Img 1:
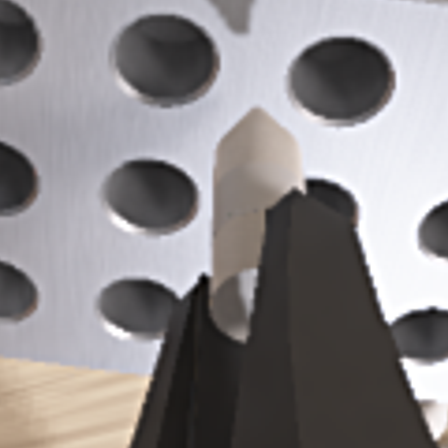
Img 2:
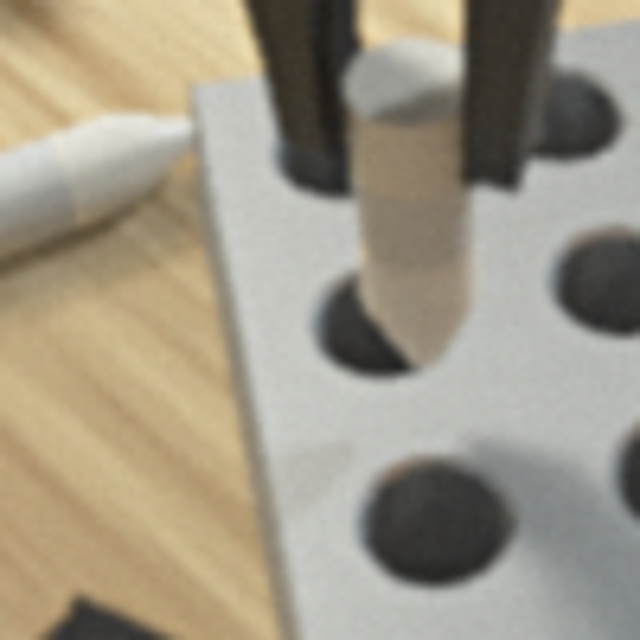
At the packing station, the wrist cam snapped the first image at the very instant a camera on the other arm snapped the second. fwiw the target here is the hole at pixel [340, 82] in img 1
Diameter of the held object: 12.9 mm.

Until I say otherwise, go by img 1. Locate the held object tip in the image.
(256, 115)

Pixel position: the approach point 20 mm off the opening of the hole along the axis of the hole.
(349, 156)

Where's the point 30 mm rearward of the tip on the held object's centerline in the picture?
(260, 239)

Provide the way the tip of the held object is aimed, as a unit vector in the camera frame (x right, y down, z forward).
[-0.02, -0.54, 0.84]

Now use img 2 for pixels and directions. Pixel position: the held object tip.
(425, 357)

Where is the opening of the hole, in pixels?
(384, 320)

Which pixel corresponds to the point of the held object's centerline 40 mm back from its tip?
(410, 102)

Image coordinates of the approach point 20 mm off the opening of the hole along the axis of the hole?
(381, 205)

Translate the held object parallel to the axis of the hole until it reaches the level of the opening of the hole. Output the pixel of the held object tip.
(426, 406)

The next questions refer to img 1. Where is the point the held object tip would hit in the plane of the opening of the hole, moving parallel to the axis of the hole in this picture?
(256, 83)

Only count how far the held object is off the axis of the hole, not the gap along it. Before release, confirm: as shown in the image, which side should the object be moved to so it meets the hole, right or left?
Right

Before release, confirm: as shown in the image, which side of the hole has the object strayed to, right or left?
Left
